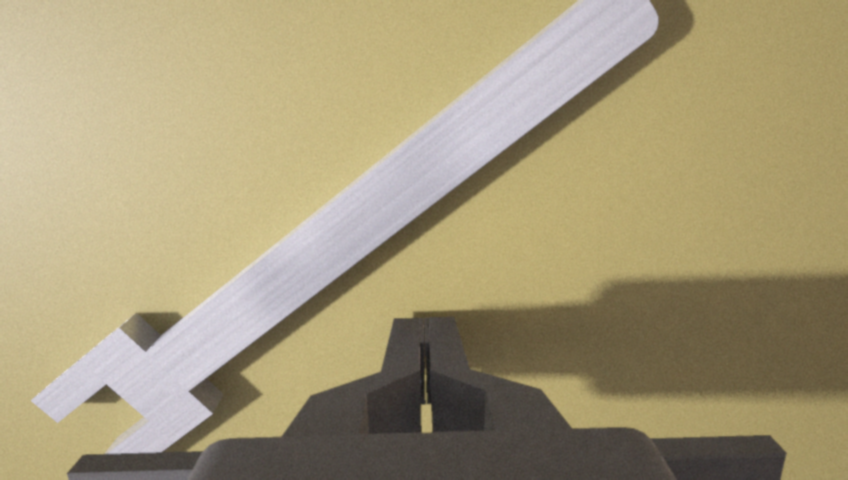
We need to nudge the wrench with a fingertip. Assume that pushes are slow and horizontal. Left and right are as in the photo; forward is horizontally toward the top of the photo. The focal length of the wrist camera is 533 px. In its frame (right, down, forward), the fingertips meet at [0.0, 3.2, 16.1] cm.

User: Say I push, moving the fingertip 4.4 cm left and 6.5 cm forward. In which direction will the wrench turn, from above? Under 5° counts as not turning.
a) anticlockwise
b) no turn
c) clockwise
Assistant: a
